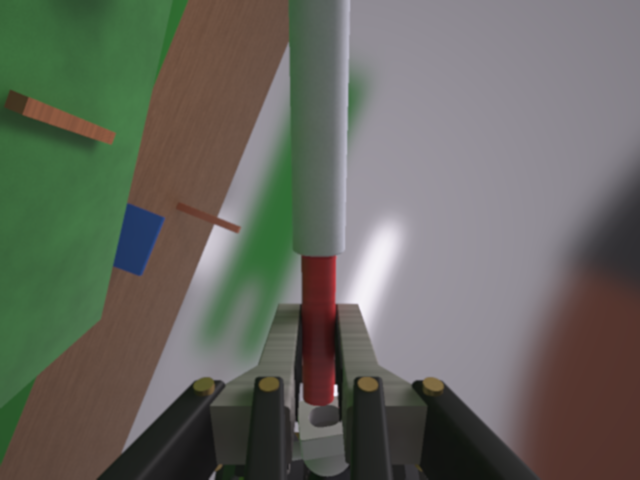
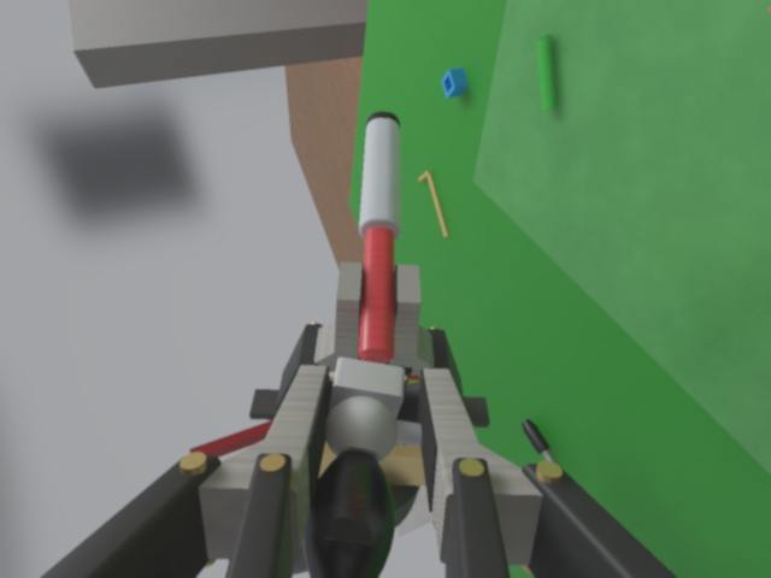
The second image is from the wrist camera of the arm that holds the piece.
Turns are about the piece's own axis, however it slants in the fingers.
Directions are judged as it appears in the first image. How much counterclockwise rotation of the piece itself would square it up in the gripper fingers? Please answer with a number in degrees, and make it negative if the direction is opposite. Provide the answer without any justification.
-8

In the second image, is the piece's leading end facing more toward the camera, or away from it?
Away
